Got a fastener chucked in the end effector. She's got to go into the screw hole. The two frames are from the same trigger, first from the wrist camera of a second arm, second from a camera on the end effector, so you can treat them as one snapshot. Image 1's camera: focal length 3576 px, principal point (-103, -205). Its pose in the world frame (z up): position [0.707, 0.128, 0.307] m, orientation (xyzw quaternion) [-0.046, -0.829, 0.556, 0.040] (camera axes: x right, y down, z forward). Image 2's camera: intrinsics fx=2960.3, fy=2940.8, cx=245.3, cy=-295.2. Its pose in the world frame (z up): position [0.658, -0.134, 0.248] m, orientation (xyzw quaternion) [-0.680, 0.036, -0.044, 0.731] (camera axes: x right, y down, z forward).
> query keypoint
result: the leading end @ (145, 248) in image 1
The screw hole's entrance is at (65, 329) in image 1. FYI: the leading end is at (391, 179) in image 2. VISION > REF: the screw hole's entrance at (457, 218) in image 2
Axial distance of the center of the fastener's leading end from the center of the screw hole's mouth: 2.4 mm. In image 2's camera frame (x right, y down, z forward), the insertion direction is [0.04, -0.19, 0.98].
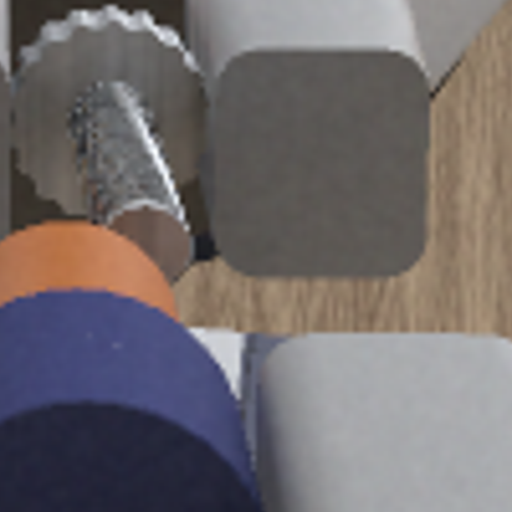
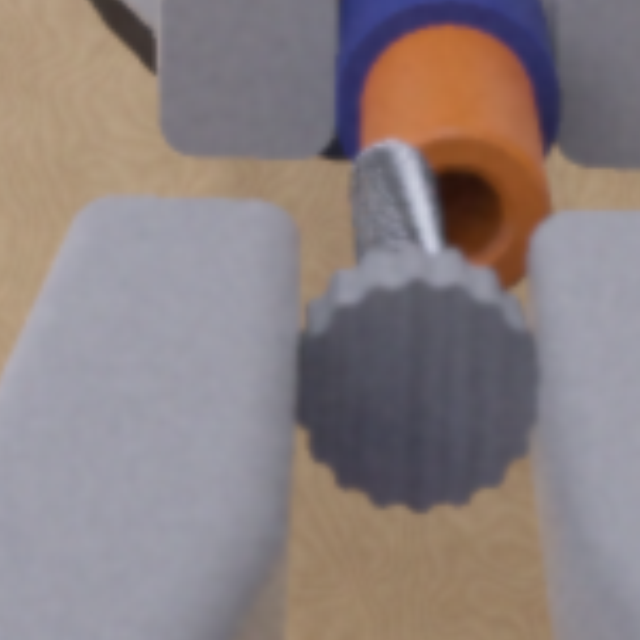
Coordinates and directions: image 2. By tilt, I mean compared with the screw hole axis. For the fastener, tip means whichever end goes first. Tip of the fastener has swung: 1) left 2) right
1

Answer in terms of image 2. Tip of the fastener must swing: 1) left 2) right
2

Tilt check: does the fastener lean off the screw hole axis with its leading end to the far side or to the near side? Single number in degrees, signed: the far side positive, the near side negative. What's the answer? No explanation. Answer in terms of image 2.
1

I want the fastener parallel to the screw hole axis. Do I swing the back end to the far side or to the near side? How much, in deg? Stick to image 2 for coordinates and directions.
Far side, 1 degree

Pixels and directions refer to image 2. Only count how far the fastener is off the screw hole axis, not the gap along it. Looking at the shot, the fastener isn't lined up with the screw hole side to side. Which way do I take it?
Right

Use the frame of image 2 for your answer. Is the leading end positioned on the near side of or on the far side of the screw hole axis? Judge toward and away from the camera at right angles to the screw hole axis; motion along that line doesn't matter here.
Near side

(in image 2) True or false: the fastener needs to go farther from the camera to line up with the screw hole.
True
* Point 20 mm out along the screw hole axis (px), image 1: (55, 211)
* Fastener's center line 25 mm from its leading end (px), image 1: (105, 106)
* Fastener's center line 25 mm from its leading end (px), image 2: (418, 392)
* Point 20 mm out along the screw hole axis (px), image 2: (473, 395)
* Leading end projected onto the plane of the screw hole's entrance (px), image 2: (390, 161)
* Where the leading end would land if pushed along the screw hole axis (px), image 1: (147, 263)
